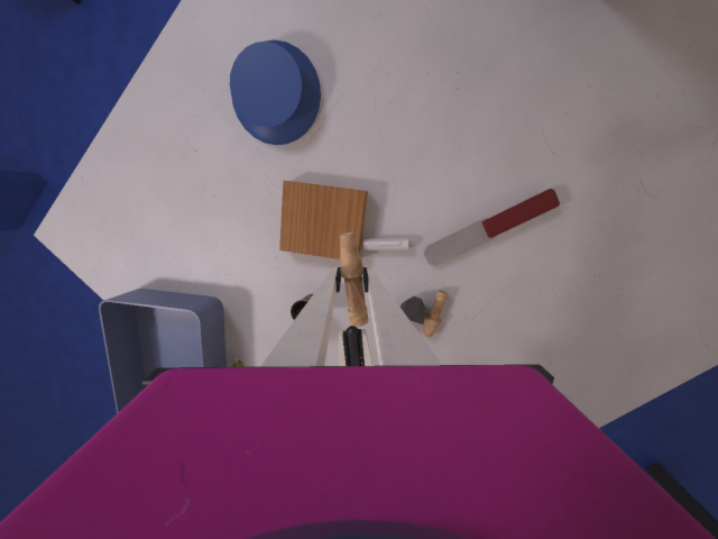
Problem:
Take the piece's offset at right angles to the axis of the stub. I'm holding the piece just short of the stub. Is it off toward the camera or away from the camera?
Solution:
It's off away from the camera.

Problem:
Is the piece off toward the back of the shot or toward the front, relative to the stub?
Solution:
Toward the back

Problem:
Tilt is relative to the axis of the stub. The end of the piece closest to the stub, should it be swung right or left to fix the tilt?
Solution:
It should be swung left.

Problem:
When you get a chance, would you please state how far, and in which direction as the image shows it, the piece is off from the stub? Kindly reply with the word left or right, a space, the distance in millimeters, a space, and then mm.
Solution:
right 5.1 mm
